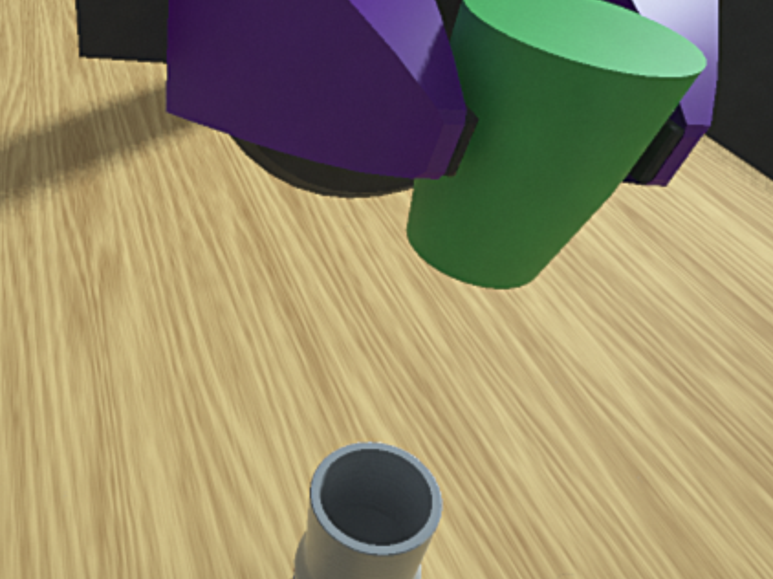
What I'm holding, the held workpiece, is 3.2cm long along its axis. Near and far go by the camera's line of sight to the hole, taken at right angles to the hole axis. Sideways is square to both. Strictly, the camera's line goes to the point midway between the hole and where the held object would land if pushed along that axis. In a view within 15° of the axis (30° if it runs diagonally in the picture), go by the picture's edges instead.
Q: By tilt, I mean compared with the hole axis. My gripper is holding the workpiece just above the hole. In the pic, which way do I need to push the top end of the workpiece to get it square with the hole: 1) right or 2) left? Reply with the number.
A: 2
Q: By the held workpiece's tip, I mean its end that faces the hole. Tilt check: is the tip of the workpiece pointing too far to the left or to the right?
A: left
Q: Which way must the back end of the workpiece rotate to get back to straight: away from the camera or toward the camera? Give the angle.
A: Toward the camera, 5°
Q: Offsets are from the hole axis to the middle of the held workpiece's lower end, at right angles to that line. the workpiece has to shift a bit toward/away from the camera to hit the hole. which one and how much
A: toward, 6 mm
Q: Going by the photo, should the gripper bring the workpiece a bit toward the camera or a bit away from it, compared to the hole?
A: A bit toward the camera, 6 mm.
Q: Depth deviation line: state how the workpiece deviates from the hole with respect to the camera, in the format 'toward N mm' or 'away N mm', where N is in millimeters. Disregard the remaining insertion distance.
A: away 6 mm
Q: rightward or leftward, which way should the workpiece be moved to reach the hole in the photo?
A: leftward
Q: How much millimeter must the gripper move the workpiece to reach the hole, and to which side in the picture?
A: 5 mm to the left
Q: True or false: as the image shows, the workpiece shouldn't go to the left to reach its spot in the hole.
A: False
